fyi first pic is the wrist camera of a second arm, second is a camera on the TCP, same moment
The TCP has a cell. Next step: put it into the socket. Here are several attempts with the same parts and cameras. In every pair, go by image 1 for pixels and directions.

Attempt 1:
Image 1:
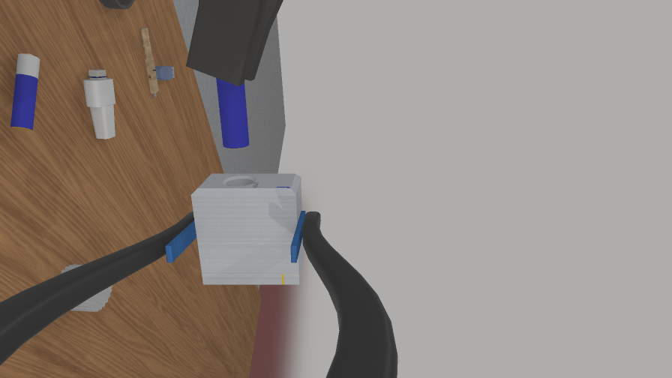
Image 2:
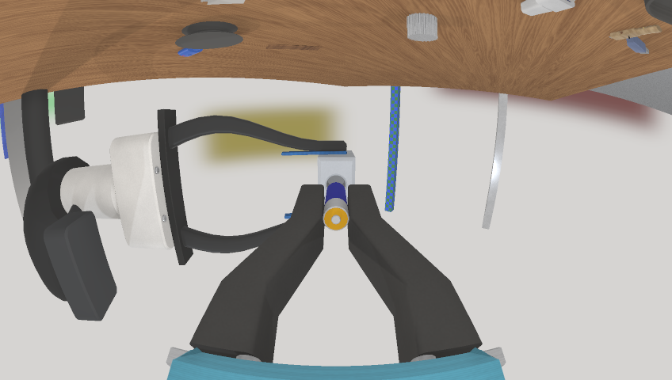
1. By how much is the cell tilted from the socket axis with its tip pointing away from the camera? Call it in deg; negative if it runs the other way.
0.0

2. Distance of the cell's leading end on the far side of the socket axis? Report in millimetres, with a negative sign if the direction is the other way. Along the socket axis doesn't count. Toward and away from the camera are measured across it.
0.0

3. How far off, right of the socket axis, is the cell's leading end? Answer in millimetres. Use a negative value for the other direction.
0.0
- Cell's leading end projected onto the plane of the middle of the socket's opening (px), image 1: (239, 180)
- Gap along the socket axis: 15.2 mm

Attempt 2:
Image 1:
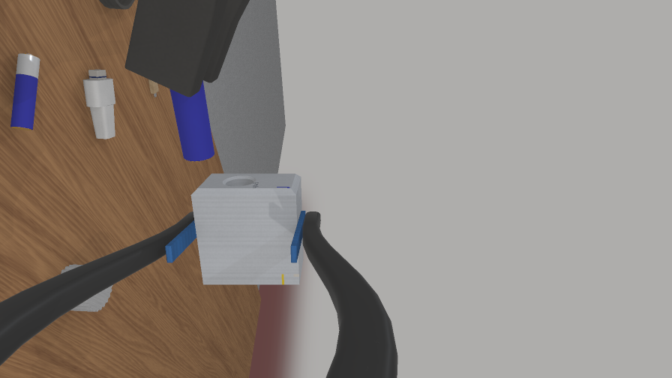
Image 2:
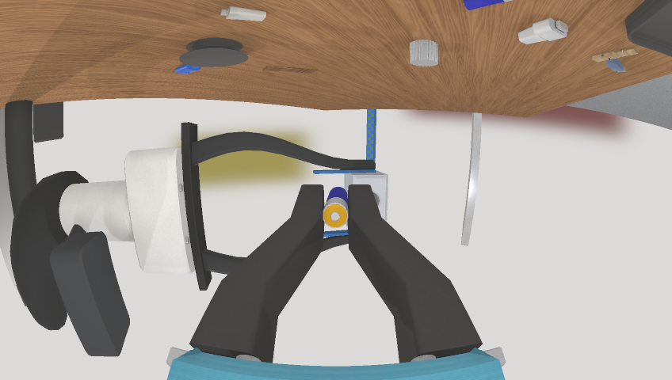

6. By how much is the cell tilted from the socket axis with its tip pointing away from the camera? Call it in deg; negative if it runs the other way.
7.6

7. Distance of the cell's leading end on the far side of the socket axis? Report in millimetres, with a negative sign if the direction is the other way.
-19.8

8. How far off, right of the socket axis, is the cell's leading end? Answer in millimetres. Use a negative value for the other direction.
-13.8
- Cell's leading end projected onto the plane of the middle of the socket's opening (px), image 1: (204, 201)
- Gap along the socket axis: 17.2 mm

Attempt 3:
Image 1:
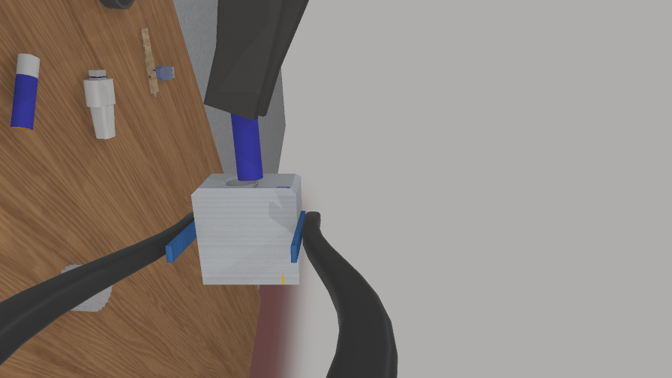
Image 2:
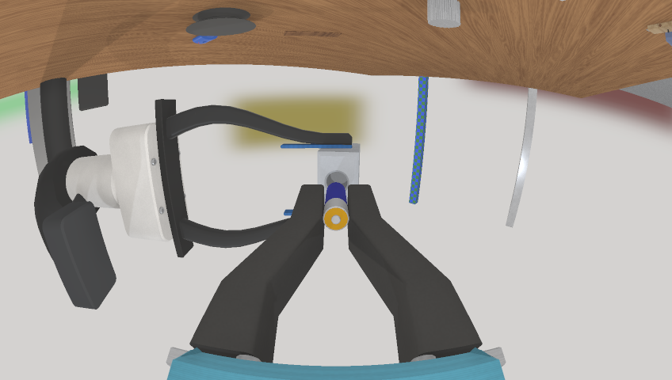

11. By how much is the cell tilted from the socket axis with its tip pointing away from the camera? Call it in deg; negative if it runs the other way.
-6.4

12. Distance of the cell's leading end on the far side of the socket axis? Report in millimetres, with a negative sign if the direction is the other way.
-1.4

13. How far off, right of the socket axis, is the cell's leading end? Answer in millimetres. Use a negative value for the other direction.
4.6
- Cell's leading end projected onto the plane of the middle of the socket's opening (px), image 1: (250, 181)
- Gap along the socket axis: 0.9 mm

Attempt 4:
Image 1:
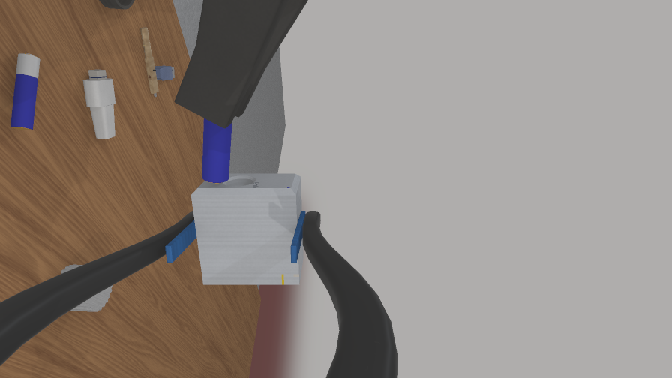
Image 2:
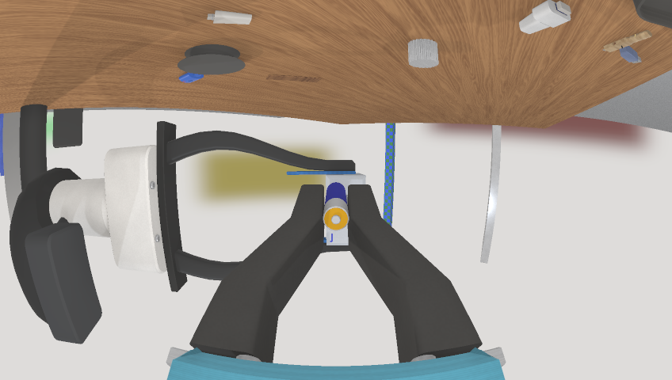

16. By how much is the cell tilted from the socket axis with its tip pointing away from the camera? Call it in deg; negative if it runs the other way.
3.6

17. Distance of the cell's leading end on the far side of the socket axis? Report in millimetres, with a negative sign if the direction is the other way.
-3.0

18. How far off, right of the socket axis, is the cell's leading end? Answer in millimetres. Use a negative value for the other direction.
-9.5
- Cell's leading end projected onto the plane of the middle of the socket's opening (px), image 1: (216, 185)
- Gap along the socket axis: 2.8 mm

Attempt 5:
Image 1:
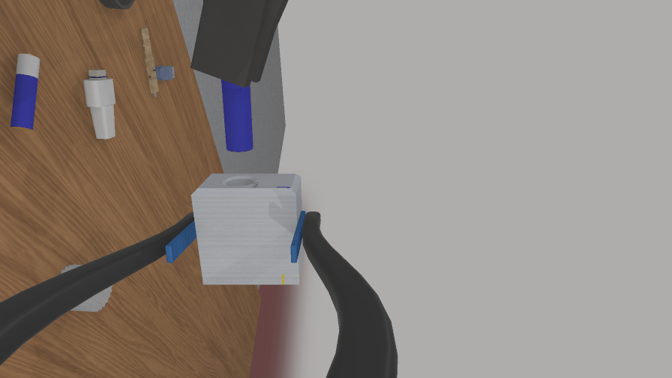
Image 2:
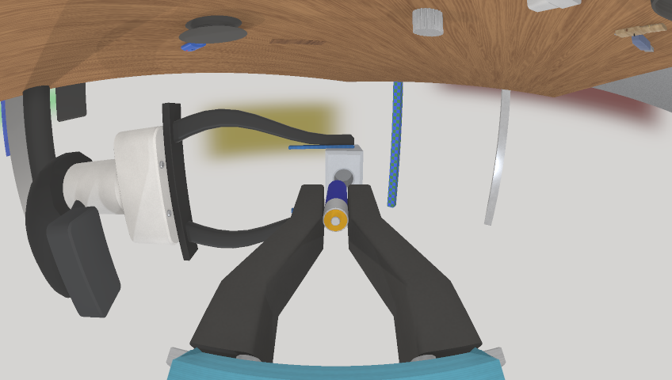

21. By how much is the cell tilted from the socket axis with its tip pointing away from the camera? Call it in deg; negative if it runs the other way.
1.1

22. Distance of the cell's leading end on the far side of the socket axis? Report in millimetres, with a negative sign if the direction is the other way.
-4.3

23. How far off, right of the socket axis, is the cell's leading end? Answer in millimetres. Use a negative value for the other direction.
1.3
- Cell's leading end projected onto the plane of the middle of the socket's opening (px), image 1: (242, 183)
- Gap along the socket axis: 14.8 mm

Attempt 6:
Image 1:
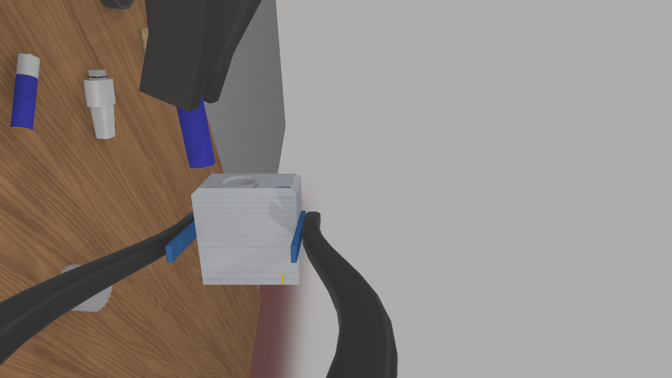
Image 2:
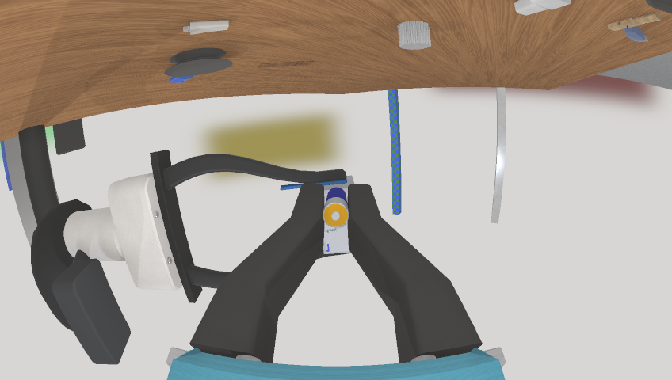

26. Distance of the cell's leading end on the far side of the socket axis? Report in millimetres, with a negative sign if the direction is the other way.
4.7

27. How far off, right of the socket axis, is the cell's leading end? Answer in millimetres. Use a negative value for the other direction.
-14.2
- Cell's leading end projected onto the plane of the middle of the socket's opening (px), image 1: (204, 180)
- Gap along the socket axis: 6.8 mm
